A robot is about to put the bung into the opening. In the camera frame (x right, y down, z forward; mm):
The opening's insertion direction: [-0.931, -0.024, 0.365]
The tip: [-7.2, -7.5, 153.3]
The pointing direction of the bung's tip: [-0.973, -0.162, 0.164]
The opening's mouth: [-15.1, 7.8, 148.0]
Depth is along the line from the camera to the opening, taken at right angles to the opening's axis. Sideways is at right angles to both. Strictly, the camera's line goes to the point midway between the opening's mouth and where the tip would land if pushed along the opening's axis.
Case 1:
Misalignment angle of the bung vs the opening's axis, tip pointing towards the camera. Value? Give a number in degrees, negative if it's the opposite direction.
12
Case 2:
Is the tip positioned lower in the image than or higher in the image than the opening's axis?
Higher
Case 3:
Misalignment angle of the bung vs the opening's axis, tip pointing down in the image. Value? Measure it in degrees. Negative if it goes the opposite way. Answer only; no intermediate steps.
-8
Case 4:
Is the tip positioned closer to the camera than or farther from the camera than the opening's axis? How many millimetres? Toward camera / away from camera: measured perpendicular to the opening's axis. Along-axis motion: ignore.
Farther, 7.7 mm
